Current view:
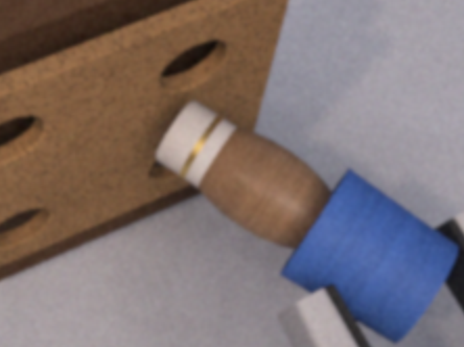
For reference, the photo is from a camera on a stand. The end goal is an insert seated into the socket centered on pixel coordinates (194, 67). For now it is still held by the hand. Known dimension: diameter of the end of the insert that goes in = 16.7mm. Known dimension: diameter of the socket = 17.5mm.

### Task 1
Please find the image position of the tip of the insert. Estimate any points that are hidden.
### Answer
[174, 128]
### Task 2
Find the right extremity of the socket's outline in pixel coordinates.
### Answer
[227, 47]
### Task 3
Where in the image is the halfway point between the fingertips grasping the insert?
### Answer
[377, 259]
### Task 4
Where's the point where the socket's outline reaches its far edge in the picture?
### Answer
[202, 81]
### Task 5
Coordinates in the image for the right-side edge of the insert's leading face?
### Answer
[192, 101]
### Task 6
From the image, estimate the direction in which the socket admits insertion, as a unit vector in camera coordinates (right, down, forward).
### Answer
[-0.42, -0.76, 0.50]
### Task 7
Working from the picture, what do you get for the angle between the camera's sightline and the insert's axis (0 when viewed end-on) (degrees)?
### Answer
83°
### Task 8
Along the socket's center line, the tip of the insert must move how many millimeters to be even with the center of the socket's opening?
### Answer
5 mm
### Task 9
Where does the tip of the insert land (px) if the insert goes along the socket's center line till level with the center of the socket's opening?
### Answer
[165, 113]
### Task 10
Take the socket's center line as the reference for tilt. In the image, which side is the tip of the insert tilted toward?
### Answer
Left
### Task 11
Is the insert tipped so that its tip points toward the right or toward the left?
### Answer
Its tip points toward the left.
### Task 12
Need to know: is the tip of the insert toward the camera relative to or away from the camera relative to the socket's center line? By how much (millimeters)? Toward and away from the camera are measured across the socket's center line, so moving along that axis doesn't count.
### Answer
away, 13 mm
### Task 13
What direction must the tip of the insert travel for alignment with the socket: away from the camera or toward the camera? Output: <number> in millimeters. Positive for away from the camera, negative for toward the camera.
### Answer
-13
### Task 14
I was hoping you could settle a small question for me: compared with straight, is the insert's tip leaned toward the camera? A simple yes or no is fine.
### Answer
Yes
